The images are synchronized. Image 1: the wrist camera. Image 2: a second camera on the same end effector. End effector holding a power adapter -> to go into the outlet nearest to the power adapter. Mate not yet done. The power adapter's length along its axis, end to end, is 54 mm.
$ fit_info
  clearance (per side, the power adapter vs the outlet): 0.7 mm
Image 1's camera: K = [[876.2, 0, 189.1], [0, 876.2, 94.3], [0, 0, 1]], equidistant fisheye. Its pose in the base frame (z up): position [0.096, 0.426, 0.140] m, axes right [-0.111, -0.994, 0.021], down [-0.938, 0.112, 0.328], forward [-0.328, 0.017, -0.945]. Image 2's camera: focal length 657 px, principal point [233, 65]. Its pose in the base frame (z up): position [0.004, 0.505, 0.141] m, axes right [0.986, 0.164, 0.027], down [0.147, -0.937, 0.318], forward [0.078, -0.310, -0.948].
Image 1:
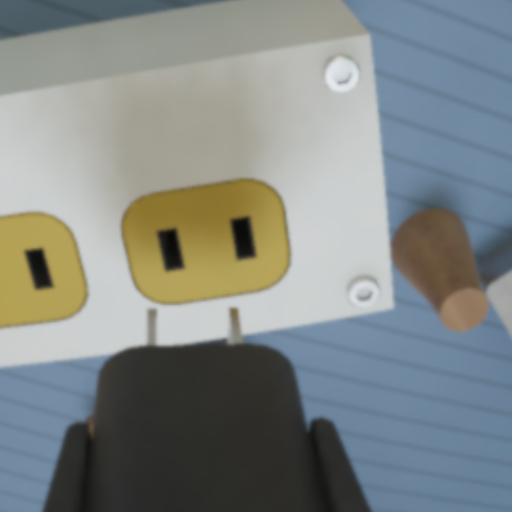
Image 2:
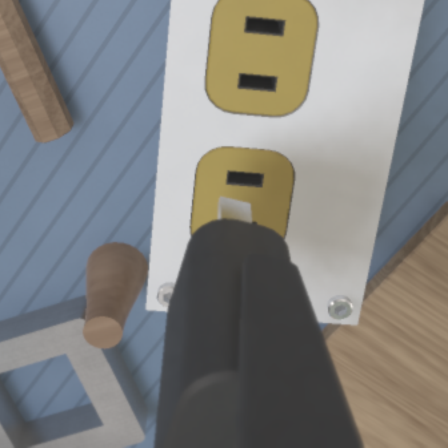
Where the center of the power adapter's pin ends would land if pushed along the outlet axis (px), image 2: [224, 187]
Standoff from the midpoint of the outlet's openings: 16.8 mm
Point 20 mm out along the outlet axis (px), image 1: [212, 307]
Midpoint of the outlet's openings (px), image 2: [241, 203]
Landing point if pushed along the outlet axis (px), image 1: [190, 269]
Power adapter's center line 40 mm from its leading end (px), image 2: [230, 380]
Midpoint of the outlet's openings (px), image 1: [207, 244]
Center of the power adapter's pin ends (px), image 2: [225, 228]
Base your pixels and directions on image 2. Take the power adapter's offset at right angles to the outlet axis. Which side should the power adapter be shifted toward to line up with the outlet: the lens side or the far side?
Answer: the far side
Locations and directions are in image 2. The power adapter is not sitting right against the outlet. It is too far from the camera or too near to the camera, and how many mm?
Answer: Too near to the camera, by 4.3 mm.
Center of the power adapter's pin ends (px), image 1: [192, 322]
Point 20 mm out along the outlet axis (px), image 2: [245, 254]
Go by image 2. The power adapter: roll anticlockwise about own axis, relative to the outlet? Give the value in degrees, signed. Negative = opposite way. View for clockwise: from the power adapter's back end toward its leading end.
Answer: -9.8
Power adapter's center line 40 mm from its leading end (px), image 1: [202, 502]
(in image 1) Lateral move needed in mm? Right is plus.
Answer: 3.2 mm
